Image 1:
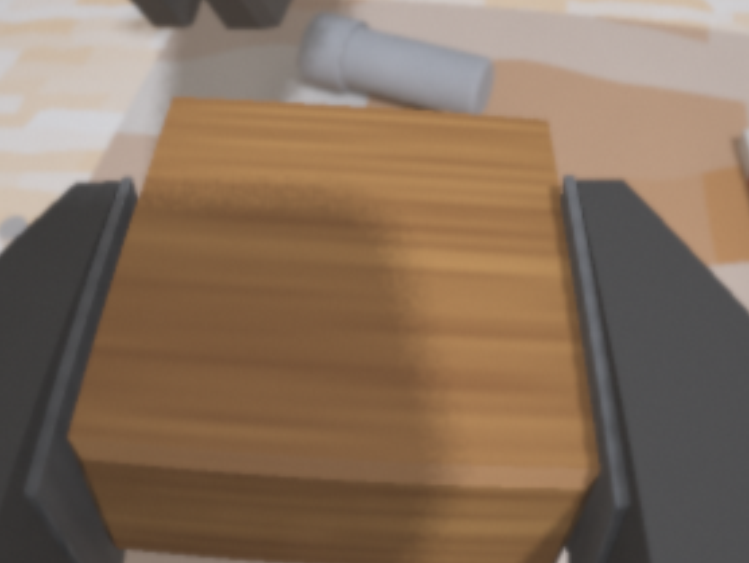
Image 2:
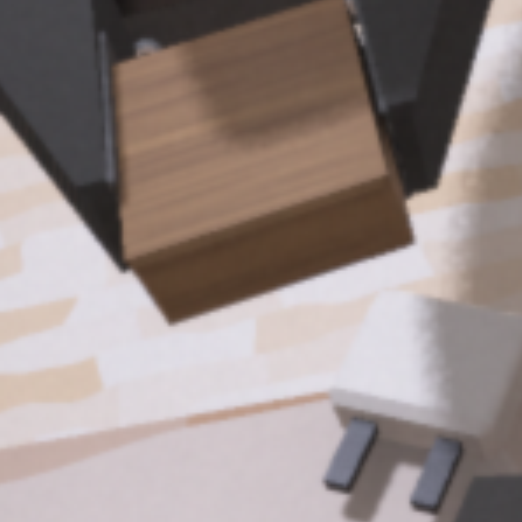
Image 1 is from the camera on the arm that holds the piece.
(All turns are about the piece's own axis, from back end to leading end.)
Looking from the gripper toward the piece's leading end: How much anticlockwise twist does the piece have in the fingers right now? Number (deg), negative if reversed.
-4.9
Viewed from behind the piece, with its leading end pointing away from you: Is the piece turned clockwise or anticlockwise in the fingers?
Clockwise
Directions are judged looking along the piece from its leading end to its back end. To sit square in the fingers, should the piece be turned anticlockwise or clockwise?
Clockwise
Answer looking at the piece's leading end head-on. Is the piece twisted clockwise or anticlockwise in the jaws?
Anticlockwise
